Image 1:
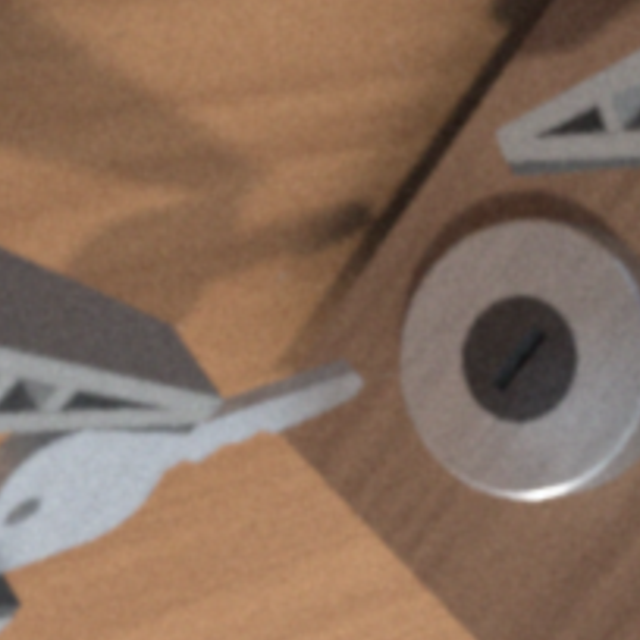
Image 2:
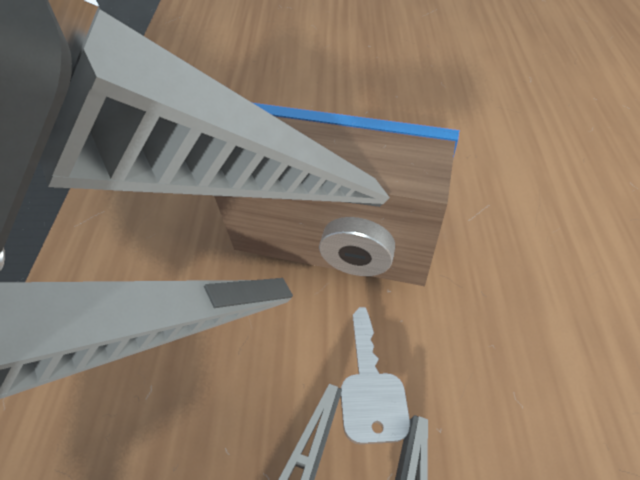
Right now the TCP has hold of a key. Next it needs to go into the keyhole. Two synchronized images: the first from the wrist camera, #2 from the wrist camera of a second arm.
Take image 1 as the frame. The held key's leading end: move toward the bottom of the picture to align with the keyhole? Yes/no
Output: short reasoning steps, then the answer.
Tip at (353,382), keyhole at (518,359)
Gap along the axis ≈ 20.1 mm
Pushed straight in, it lands at (450,381)
Its miss has a component of 22.1 px toward the bottom of the picture
Scale that way ≈ 9.09 px/mm
Offset = 22.1 / 9.09 = 2.4 mm
Answer: No
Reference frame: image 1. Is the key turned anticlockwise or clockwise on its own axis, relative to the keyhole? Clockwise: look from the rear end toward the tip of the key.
Clockwise
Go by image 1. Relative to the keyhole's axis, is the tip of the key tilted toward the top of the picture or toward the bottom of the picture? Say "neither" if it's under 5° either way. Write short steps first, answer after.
Tip at (353,382)
30 mm back along its center line: (130,459)
If it were straight, that would be at (172,385)
The difference has a component of 75.6 px toward the bottom of the picture
At about 10.89 px/mm, that's 75.6 / 10.89 = 6.9 mm
Its rear end leans asin(6.9 / 30) = 13° that way, so its tip points toward the top of the picture
Answer: Up
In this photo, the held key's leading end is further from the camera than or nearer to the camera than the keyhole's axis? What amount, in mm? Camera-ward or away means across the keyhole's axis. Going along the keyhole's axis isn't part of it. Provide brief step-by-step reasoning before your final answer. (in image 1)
Image 1: tip at (353,382), keyhole at (518,359)
Image 2: tip at (362,308), keyhole at (354,255)
Let g be the gap along the axis, d the offset away from image 1's camera, and s the offset downward in image 1
s ≈ 2.4 mm
In image 1 it looks 16.5 mm out along the axis: 0.46 g + 0.89 d - 0.01 s = 16.5
In image 2 it looks 18.8 mm out along the axis: 0.84 g + 0.37 d - 0.41 s = 18.8
Solving: g = 19.9 mm, d = 8.3 mm
Answer: Further, 8.3 mm
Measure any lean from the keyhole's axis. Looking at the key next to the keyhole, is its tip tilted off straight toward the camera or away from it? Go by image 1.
Its tip is tilted off toward the camera.
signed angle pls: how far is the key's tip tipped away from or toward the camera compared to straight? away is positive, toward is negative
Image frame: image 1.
-12°
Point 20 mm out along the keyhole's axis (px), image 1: (424,358)
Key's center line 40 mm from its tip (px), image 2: (375,417)
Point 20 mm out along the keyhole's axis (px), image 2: (343,298)
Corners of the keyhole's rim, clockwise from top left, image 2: (344,252), (365,256), (364,259), (344,255)
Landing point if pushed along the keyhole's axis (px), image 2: (372,265)
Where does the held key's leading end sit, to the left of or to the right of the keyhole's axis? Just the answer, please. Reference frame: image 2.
Right
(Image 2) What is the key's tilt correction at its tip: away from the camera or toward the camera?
The tip needs 2° toward the camera.
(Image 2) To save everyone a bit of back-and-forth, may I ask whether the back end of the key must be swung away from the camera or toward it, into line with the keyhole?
Away
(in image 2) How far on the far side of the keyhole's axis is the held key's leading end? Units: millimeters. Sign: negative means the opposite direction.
4.0
